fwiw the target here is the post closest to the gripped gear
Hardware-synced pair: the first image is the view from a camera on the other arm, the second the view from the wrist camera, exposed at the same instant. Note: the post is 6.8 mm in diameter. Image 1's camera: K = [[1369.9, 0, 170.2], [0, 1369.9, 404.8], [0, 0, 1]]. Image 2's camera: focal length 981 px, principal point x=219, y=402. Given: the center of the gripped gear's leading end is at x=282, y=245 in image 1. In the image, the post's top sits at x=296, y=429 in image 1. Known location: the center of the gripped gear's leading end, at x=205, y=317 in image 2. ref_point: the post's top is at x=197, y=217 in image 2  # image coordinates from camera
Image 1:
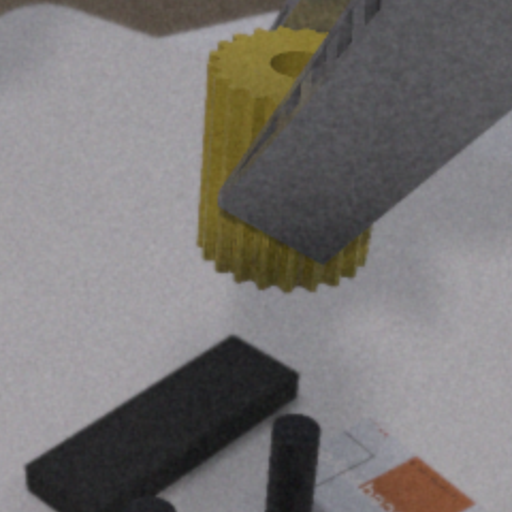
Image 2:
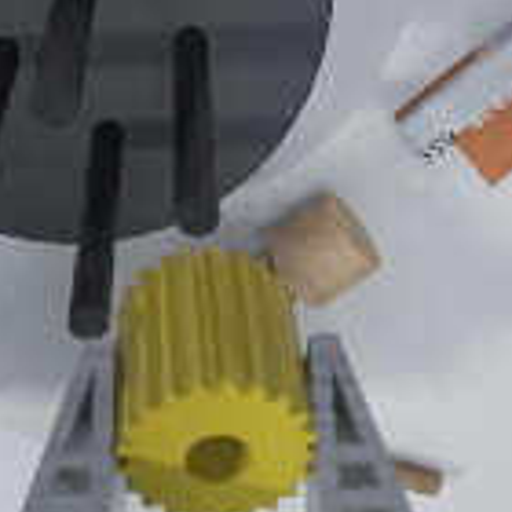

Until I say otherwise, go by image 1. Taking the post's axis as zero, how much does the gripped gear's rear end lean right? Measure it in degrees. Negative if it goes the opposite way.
1
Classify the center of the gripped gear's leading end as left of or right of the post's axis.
left
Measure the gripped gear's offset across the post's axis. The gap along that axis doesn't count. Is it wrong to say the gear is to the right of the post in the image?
Yes
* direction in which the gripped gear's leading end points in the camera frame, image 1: [-0.04, 0.78, 0.63]
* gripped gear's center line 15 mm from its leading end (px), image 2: x=212, y=400
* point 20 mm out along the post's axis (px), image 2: x=200, y=296
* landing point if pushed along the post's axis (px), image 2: x=199, y=193
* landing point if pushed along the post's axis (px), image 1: x=268, y=425
